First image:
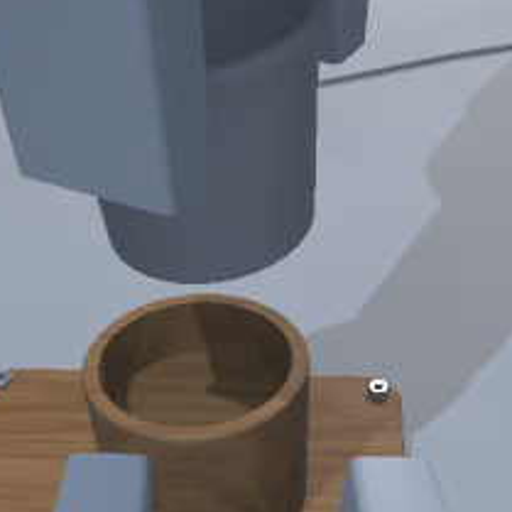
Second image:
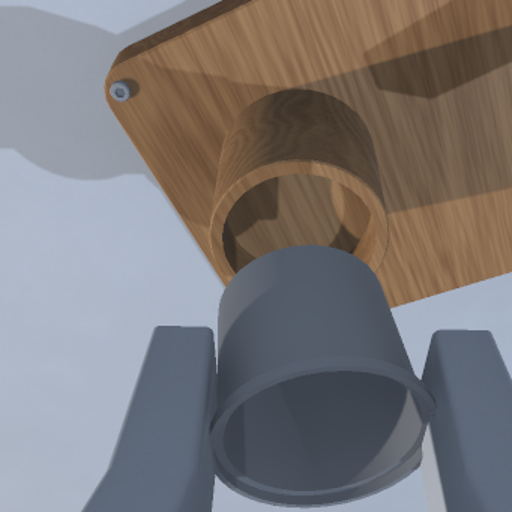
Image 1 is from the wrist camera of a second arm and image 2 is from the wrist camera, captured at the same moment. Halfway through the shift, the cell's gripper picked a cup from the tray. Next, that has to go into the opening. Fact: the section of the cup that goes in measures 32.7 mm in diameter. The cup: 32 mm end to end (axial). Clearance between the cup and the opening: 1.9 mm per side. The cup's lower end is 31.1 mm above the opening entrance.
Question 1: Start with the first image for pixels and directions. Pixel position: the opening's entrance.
(194, 360)
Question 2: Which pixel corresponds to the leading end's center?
(210, 215)
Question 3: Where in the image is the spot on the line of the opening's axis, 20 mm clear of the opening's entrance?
(185, 267)
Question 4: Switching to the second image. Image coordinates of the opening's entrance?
(299, 242)
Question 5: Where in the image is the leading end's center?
(301, 313)
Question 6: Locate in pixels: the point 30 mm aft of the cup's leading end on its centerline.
(323, 435)
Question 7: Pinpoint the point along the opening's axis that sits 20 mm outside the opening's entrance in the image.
(300, 298)
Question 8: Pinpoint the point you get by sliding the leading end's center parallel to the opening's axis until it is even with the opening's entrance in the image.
(299, 222)
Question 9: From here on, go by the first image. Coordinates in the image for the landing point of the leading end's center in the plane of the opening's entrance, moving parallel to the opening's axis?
(221, 368)
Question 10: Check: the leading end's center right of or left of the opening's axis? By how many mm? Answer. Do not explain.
Right, 5 mm
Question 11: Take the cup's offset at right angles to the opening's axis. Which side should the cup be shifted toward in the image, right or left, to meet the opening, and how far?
Left, 5 mm
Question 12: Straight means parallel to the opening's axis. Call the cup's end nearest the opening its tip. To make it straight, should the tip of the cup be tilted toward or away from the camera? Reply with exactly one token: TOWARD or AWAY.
TOWARD
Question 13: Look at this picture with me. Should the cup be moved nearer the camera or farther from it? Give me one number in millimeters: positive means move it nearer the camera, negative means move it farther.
-3 mm
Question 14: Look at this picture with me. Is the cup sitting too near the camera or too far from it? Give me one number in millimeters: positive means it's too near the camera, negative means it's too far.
+3 mm
